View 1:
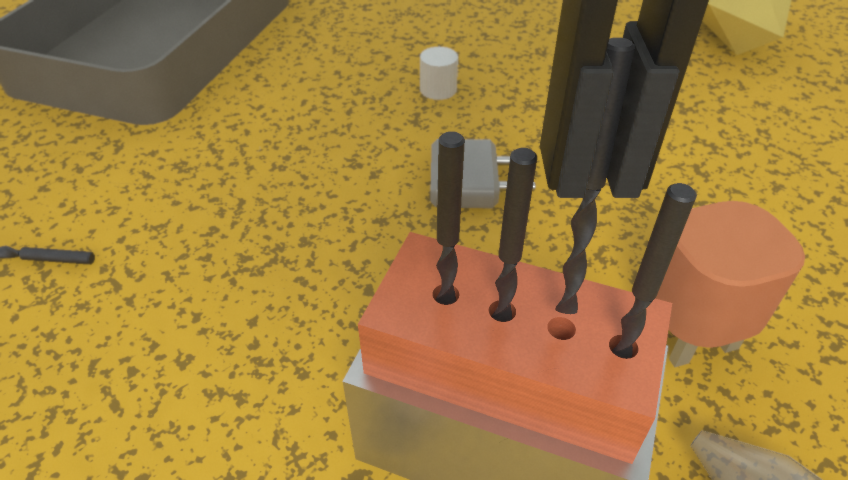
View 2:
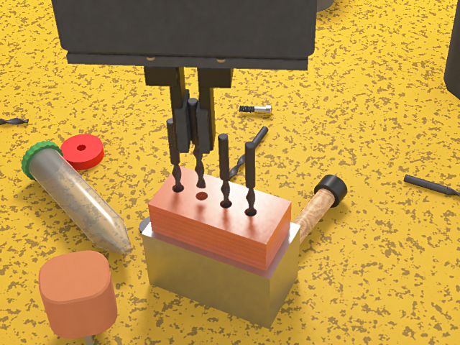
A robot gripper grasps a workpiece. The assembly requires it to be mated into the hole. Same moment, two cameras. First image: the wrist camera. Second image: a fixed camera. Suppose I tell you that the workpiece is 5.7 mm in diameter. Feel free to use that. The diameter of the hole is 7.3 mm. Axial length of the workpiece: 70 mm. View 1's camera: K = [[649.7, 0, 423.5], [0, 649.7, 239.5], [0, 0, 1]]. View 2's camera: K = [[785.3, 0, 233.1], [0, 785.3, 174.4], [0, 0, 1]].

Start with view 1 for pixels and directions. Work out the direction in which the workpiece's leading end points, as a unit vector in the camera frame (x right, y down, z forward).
[0.00, 0.77, 0.64]

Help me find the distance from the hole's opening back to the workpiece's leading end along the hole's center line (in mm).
7.6 mm

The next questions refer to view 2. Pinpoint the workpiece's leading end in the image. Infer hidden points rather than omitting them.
x=201, y=186

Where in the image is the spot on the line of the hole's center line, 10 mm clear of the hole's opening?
x=200, y=183

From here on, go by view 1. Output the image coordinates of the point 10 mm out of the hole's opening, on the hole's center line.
x=567, y=304

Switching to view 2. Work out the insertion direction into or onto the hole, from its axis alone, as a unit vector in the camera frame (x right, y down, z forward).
[0.02, 0.72, 0.69]

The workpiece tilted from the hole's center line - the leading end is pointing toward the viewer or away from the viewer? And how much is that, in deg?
Away, 6°

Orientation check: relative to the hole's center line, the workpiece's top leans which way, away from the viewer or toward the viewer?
Toward

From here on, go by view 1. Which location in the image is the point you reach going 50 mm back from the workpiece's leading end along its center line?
x=600, y=137

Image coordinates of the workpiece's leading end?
x=566, y=310

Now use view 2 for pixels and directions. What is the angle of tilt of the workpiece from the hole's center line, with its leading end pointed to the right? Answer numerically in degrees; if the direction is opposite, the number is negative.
1

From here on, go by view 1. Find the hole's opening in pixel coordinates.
x=561, y=328

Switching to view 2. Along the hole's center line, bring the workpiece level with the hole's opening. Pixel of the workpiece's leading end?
x=201, y=196

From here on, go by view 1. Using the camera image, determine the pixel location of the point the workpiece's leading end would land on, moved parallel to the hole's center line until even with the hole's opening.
x=561, y=328

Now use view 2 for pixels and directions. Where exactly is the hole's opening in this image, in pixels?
x=201, y=196

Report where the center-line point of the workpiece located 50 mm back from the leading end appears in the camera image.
x=195, y=127
